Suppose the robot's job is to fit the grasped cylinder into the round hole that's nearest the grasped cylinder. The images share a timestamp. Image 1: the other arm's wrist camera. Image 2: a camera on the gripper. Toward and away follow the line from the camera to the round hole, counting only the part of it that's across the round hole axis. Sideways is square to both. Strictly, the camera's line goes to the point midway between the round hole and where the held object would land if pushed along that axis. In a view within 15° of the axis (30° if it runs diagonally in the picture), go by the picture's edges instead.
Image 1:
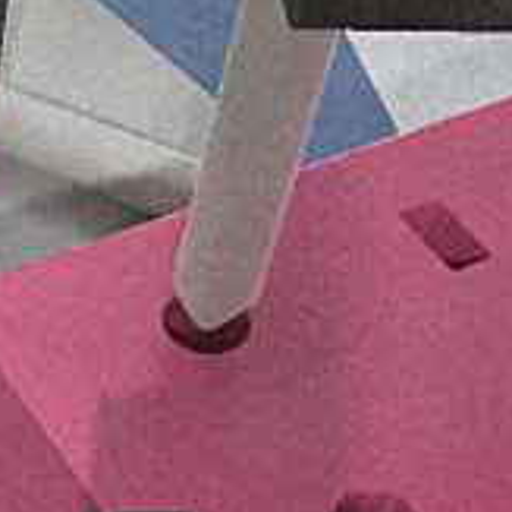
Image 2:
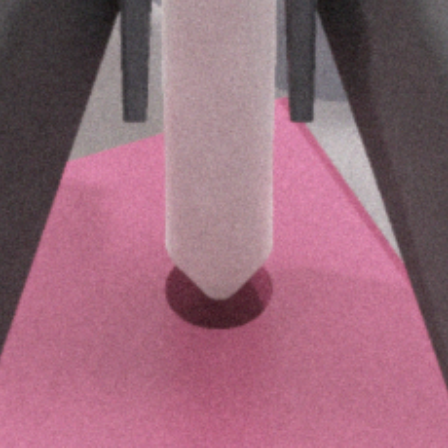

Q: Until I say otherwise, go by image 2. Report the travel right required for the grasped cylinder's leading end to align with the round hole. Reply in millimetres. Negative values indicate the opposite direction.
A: -0.1
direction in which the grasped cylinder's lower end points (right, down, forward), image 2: [0.00, 0.86, 0.52]
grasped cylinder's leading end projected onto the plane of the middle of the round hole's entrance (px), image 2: (219, 288)
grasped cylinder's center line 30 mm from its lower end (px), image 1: (269, 95)
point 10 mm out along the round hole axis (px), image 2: (218, 202)
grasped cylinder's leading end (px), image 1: (206, 320)
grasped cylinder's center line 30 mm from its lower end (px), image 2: (218, 14)
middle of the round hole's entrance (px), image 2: (218, 288)
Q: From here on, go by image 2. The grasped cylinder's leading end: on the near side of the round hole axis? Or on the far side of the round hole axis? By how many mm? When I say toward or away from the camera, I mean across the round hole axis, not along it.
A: 0.0 mm
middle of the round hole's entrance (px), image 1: (206, 321)
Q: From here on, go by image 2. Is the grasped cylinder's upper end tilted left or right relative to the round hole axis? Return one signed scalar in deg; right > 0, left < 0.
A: 0
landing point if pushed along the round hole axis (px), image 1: (206, 321)
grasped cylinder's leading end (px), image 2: (219, 287)
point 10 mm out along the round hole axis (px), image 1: (224, 252)
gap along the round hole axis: 0.2 mm
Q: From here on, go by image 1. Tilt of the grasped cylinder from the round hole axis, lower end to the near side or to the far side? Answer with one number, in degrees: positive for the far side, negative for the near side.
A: 0
